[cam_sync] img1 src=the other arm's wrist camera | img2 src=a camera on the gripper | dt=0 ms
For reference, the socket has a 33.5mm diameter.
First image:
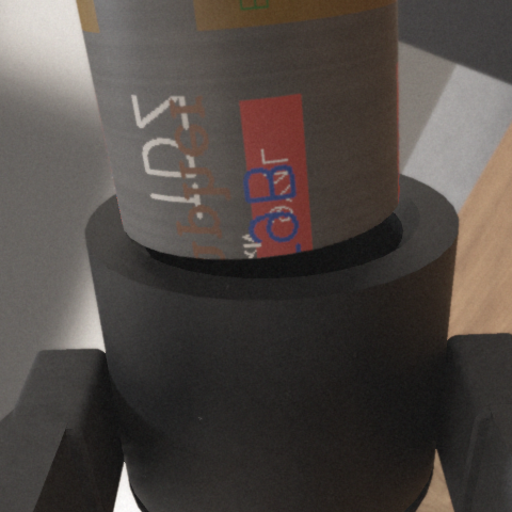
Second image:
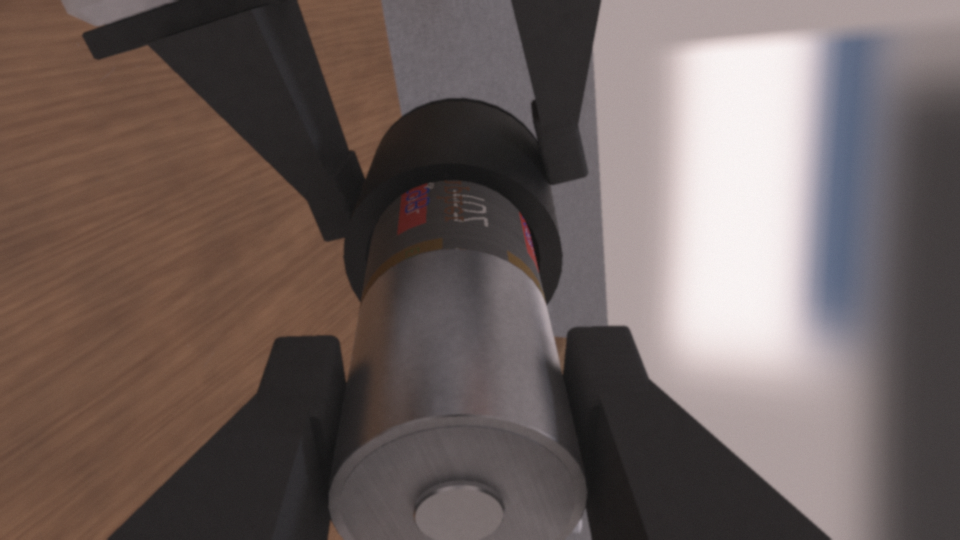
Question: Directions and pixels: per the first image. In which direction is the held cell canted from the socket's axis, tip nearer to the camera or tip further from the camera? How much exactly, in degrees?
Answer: nearer, 1.1 degrees
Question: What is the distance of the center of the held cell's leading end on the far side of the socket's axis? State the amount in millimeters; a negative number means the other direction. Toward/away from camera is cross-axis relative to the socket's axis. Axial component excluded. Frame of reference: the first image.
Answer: -4.7
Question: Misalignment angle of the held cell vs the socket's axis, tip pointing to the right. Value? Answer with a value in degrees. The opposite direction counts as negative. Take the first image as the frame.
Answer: 3.6
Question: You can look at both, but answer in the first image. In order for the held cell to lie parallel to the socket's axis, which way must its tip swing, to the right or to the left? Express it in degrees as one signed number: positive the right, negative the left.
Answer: -3.6
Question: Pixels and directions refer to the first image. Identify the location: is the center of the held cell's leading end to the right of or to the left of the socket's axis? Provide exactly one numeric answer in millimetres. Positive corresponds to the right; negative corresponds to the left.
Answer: -1.4
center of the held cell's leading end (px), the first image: (261, 203)
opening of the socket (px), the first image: (273, 212)
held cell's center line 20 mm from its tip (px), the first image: (242, 27)
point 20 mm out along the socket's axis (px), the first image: (267, 49)
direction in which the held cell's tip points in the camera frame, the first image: [0.08, 0.89, 0.45]
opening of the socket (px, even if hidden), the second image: (453, 264)
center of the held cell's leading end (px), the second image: (451, 252)
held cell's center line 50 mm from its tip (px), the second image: (457, 440)
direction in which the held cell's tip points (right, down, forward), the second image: [-0.05, -0.55, 0.83]
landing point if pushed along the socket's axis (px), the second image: (452, 244)
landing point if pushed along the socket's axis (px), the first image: (262, 226)
